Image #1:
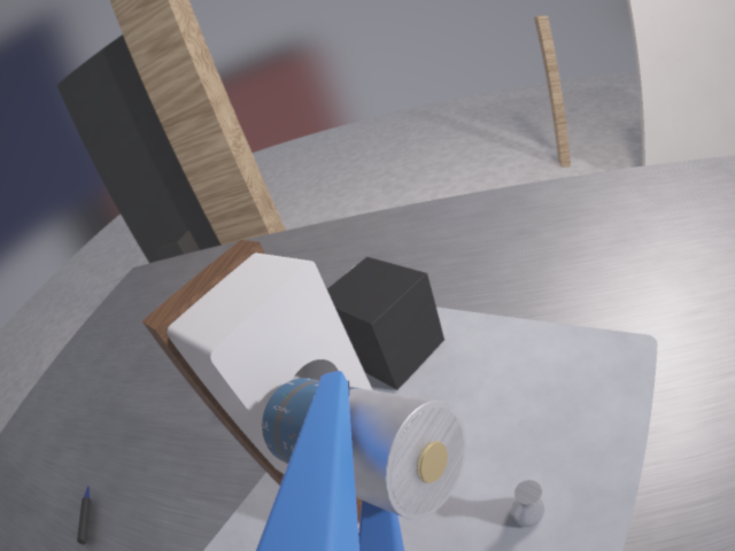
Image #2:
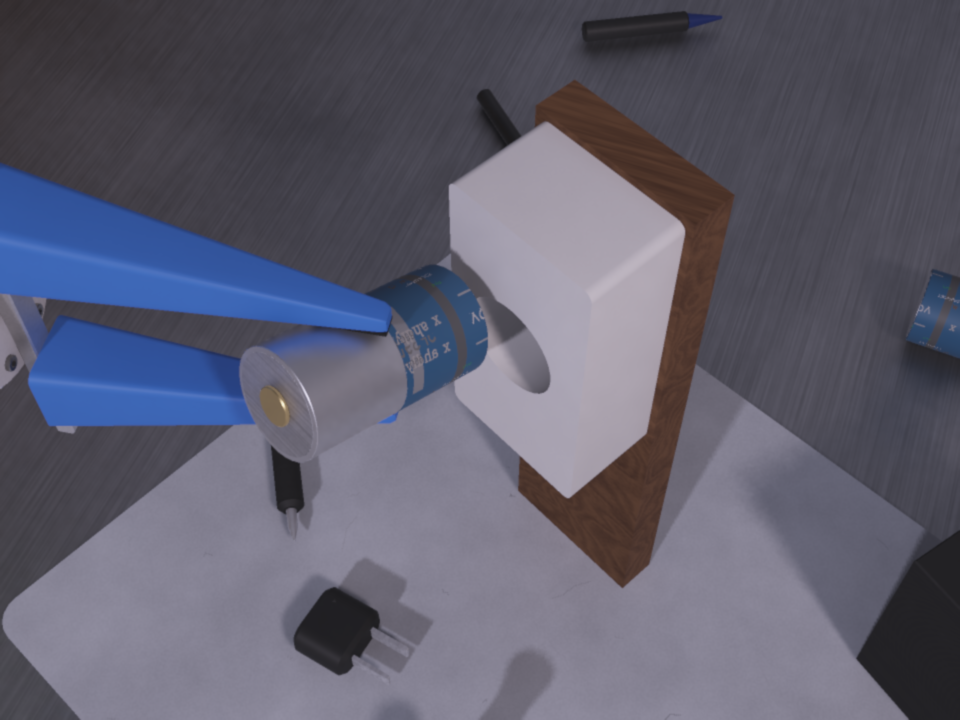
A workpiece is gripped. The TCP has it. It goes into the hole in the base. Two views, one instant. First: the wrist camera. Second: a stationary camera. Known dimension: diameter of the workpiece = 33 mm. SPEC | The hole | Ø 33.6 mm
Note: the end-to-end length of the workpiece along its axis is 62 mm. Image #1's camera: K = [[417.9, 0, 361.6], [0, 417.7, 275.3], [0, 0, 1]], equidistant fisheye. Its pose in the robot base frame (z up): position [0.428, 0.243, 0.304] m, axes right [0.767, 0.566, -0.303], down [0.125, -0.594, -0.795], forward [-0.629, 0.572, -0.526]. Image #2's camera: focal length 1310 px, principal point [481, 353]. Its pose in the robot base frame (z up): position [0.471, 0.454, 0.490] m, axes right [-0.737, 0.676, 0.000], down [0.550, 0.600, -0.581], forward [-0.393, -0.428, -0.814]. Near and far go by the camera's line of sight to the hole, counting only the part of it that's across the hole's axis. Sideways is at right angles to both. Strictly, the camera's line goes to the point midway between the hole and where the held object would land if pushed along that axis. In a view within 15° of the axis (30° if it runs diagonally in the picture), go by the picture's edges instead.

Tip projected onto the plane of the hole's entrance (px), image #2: [475, 298]
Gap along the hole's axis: 10.4 mm
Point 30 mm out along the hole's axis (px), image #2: [431, 404]
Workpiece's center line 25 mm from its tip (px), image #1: [343, 436]

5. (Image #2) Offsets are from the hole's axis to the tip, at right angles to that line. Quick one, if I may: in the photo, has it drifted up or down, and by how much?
Up, 16.8 mm
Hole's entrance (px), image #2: [509, 345]

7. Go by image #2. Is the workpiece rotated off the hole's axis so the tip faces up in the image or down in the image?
Down
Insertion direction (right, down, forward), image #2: [0.74, -0.55, 0.39]
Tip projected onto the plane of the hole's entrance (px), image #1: [282, 411]
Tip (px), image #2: [448, 318]
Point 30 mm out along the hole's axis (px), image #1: [371, 422]
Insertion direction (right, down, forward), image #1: [-0.77, -0.12, 0.63]

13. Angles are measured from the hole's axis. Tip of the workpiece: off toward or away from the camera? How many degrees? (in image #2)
Away, 13°
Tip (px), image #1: [300, 421]
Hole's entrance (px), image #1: [313, 398]
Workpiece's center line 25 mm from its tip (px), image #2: [382, 351]

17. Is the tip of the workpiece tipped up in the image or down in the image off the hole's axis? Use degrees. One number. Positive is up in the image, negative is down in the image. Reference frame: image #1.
-5

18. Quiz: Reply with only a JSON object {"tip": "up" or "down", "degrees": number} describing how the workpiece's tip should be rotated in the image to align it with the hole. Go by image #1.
{"tip": "up", "degrees": 5}

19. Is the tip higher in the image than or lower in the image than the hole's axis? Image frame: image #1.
Lower
